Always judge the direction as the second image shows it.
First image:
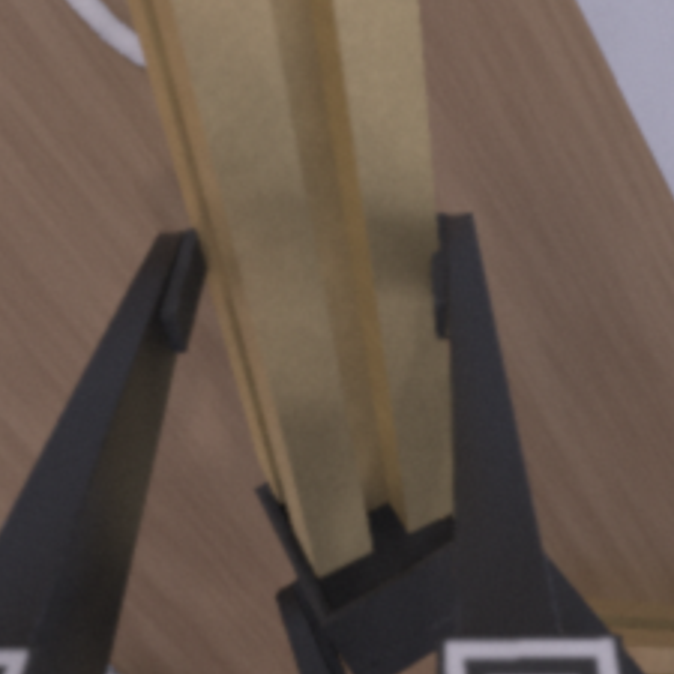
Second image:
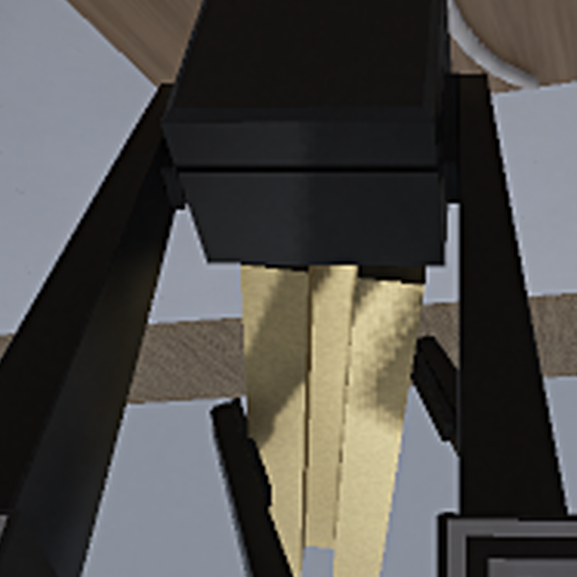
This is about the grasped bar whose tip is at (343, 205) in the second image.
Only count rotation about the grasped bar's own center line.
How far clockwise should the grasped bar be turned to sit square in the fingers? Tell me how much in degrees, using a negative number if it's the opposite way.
-28.4
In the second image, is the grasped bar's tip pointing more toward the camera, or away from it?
toward
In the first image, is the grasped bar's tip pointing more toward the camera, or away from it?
away
